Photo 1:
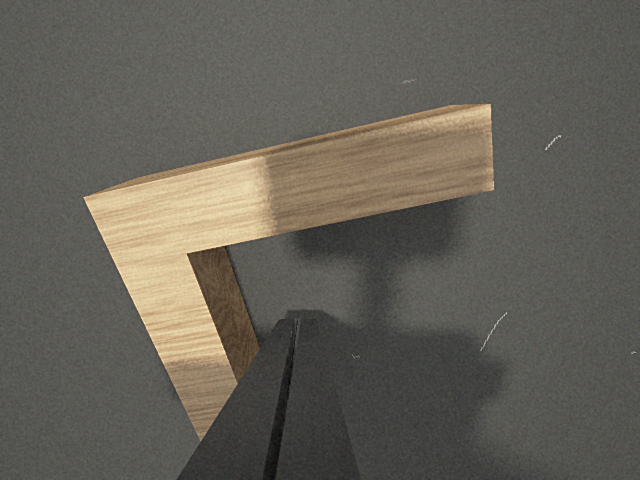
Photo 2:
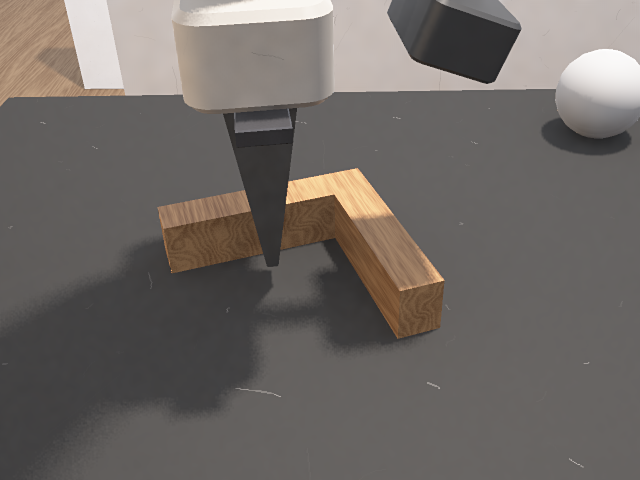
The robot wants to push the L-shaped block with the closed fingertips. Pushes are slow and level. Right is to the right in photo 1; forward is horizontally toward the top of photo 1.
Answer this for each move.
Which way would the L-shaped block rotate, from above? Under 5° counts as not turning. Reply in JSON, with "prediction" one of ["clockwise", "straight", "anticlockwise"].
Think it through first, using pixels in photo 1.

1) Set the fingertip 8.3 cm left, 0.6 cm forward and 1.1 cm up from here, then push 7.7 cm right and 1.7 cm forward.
Center of mass: [253, 269]
Path: [22, 324] to [269, 276]
The line of the push goes through the center of mass.
That leaves almost no lever to turn it.
Answer: {"prediction": "straight"}
